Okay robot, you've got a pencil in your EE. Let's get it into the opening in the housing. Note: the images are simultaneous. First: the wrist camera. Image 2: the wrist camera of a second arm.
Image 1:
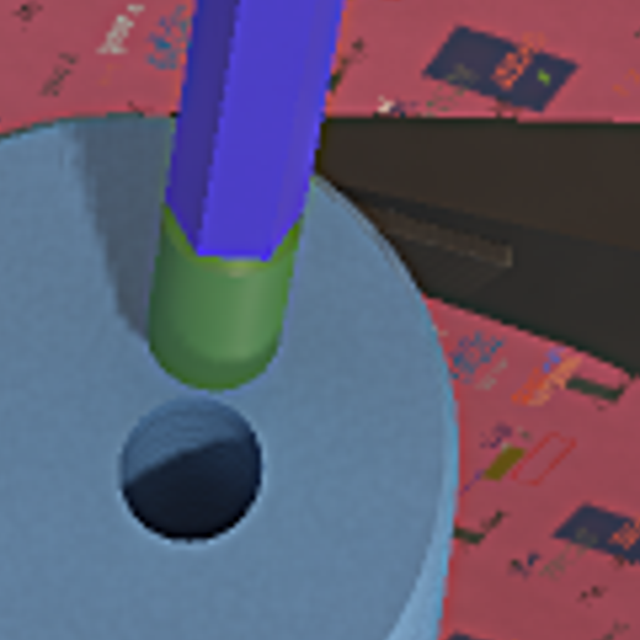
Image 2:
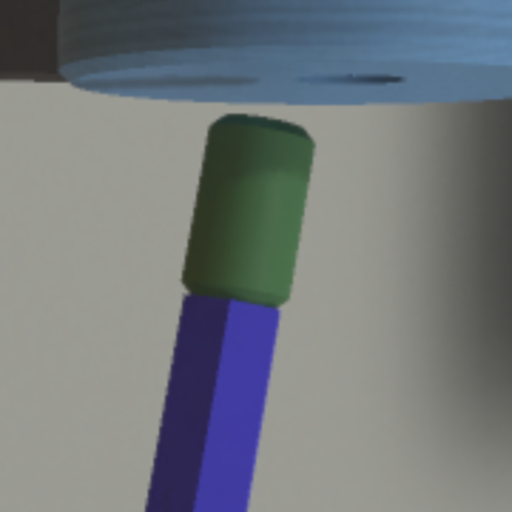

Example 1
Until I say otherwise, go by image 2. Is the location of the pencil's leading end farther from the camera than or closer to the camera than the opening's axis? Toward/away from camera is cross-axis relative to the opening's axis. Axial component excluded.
closer
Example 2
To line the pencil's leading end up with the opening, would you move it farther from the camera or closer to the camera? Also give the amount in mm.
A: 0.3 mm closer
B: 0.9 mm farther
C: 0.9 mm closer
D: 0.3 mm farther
B
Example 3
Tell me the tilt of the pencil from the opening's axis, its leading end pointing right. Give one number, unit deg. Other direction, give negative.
9.5
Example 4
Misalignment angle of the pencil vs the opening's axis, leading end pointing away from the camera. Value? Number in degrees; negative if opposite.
5.1
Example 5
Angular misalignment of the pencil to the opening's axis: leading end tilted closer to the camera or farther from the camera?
farther
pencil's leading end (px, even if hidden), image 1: (211, 337)
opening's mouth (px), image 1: (191, 468)
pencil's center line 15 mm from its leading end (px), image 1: (236, 196)
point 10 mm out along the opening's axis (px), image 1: (190, 403)
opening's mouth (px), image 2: (349, 79)
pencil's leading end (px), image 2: (264, 123)
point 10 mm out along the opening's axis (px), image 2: (350, 205)
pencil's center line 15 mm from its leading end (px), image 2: (231, 313)
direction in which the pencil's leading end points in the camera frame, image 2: [0.16, -0.96, 0.24]
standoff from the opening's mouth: 3.5 mm
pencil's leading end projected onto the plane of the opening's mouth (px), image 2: (264, 78)
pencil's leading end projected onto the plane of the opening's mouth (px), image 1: (211, 360)
